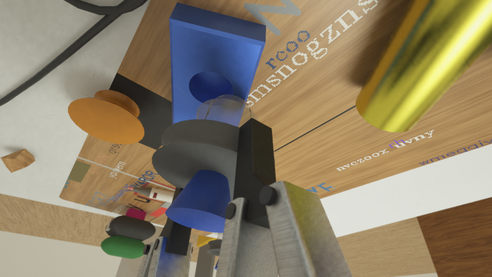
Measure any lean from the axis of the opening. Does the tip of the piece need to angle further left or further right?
Further left

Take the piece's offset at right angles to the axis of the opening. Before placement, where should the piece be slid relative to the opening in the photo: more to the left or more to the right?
It should be slid more to the left.

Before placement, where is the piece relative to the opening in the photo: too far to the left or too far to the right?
It's too far to the right.

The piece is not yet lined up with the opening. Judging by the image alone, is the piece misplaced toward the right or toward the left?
Toward the right

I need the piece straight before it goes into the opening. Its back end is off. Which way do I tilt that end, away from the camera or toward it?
Toward the camera.

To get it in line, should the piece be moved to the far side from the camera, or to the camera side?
To the camera side, 6.5 mm.

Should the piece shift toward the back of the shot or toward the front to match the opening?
Toward the front
